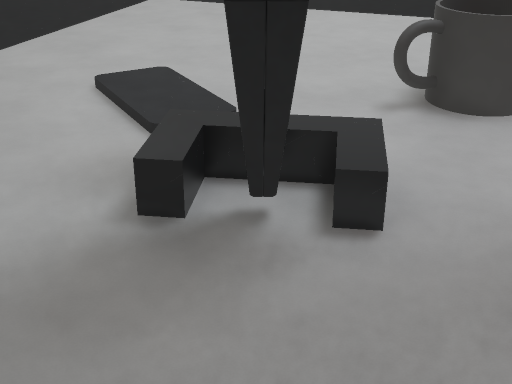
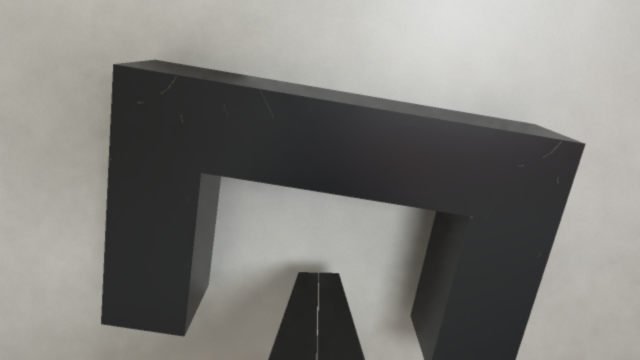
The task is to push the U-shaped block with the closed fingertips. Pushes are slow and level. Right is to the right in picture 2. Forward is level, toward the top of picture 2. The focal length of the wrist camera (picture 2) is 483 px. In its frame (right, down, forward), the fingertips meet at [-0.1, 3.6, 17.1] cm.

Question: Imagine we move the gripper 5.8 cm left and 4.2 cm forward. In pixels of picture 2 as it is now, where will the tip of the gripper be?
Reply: [141, 166]

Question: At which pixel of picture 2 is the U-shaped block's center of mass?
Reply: [333, 193]

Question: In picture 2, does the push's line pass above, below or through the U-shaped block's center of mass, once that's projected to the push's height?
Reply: Below it

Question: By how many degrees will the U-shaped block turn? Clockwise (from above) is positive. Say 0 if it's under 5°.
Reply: 16
